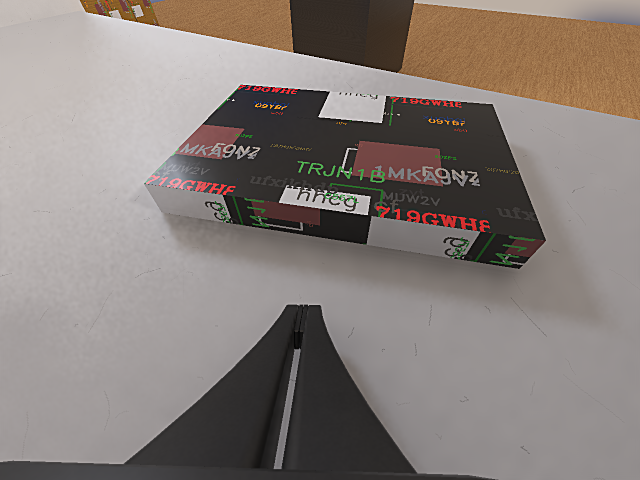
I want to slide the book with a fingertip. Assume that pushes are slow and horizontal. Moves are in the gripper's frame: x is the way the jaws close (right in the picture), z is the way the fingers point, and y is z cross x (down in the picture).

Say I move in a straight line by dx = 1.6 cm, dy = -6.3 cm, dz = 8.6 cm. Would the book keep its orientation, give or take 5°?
Yes

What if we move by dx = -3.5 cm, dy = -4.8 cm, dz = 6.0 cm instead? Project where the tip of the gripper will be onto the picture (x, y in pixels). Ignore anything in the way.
[255, 193]
